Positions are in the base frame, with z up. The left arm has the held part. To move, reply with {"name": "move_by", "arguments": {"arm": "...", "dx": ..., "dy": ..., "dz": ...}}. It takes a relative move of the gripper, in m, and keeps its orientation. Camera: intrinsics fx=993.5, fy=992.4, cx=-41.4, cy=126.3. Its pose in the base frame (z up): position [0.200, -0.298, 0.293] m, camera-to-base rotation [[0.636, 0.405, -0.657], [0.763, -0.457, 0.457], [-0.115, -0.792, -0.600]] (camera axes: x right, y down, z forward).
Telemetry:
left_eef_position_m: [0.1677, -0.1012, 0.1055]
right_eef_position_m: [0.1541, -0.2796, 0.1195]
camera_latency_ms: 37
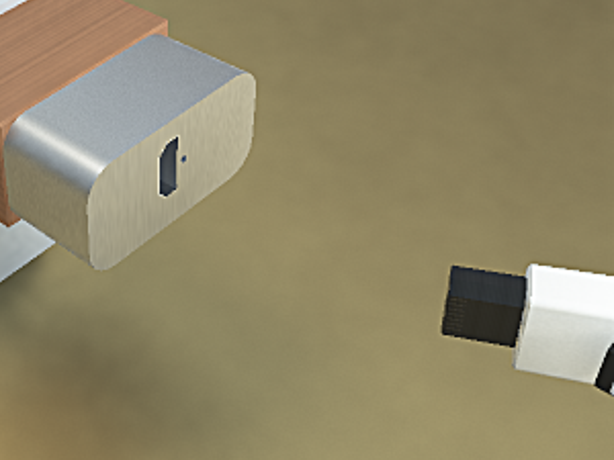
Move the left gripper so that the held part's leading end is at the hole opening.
{"name": "move_by", "arguments": {"arm": "left", "dx": -0.0815, "dy": -0.0054, "dz": -0.0003}}

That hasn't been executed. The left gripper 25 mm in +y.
{"name": "move_by", "arguments": {"arm": "left", "dx": 0.0000, "dy": 0.0250, "dz": 0.0000}}
